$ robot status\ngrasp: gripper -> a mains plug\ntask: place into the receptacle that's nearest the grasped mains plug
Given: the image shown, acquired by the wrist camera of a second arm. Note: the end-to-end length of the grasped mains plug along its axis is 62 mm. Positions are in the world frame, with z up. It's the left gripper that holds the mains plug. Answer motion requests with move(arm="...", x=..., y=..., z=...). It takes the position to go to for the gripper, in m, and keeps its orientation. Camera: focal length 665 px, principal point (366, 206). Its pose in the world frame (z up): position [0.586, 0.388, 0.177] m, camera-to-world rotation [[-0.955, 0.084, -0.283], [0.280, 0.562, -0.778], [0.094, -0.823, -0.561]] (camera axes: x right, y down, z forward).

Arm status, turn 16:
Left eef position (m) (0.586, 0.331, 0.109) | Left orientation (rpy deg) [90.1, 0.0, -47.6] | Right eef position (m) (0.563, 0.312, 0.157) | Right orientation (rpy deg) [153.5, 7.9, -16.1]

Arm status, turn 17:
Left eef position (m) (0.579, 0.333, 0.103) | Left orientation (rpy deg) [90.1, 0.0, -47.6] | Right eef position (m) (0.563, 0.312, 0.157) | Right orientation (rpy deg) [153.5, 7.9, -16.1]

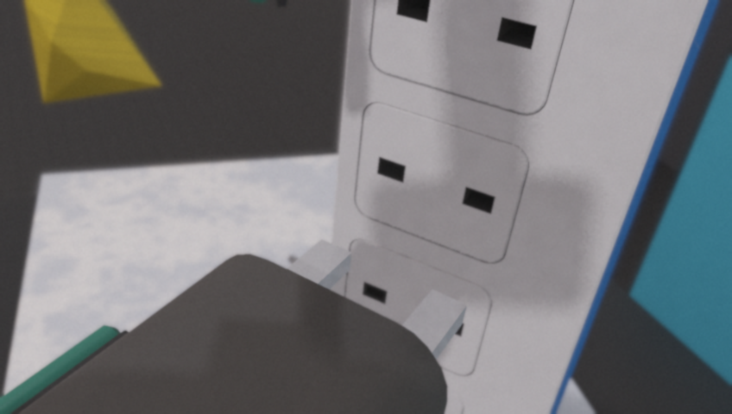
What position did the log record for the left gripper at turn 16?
(0.586, 0.331, 0.109)
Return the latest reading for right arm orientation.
[153.5, 7.9, -16.1]
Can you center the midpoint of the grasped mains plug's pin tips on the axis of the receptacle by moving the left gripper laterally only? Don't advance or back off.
move(arm="left", x=0.586, y=0.327, z=0.096)
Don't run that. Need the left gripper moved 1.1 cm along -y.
move(arm="left", x=0.579, y=0.322, z=0.103)
